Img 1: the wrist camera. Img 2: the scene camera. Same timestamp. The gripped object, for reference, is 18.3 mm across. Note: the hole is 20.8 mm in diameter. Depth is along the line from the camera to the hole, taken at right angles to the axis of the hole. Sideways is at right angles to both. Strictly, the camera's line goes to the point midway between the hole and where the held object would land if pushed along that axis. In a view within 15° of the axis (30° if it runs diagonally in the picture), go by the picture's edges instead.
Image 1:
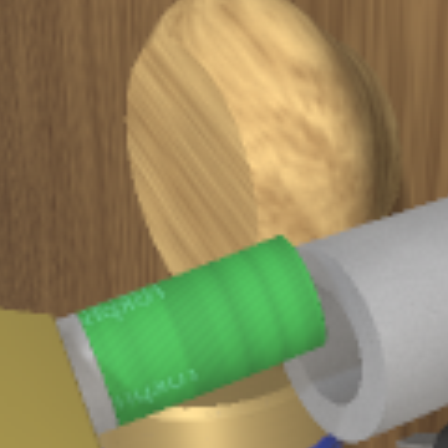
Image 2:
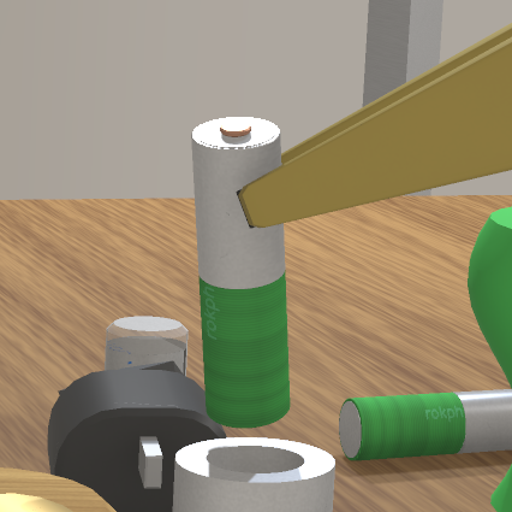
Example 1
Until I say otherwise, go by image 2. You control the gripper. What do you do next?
Swing the gripped object's rear end 4.9° right and 14.7° away from the camera, pivoting on its tip. Shift the gripped object 0.0021 m right and 0.0147 m towards the camera. Then guide it straight in.

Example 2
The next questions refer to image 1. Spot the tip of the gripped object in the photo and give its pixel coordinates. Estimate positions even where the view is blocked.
x=302, y=290

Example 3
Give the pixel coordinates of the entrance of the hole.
x=325, y=344

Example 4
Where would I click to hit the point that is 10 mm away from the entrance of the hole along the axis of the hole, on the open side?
x=273, y=363

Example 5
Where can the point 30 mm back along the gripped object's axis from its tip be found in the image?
x=118, y=362

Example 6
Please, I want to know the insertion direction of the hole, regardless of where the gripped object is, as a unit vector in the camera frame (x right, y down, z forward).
[0.93, -0.20, 0.31]

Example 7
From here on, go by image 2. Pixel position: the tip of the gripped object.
x=248, y=408

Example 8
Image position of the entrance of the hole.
x=255, y=459

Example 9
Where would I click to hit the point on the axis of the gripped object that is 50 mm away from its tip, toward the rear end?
x=238, y=198

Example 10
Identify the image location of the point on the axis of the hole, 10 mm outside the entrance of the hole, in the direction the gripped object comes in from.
x=258, y=413

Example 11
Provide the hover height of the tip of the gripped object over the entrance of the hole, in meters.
0.0071 m

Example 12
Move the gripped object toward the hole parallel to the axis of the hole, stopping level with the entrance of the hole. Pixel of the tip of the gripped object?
x=246, y=439

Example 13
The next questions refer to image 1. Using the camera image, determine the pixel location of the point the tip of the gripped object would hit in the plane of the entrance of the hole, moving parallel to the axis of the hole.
x=340, y=277
